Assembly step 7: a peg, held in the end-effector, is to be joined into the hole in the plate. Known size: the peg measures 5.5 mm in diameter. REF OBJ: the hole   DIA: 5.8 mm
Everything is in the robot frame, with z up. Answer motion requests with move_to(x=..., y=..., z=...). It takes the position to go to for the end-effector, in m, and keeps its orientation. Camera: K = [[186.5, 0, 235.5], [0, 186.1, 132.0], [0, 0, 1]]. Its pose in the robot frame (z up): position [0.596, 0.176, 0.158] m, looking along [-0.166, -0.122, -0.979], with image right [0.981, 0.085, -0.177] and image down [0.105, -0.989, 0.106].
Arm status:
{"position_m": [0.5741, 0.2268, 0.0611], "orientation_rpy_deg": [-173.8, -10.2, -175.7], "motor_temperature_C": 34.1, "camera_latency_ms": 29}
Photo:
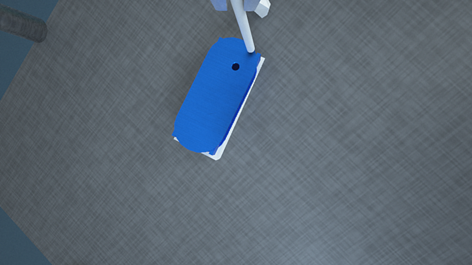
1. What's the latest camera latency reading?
29 ms
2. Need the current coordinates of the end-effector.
[0.5741, 0.2268, 0.0611]
